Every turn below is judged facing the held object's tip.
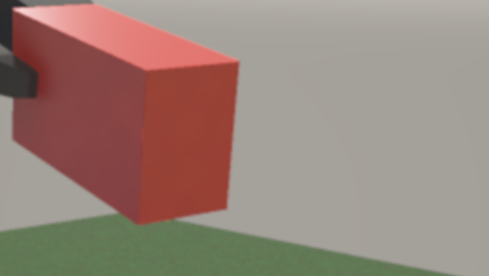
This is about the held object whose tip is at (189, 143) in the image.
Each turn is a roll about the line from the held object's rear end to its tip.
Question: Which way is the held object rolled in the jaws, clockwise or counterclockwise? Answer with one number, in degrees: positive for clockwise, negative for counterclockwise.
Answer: -5

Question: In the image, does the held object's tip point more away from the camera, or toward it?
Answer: Toward
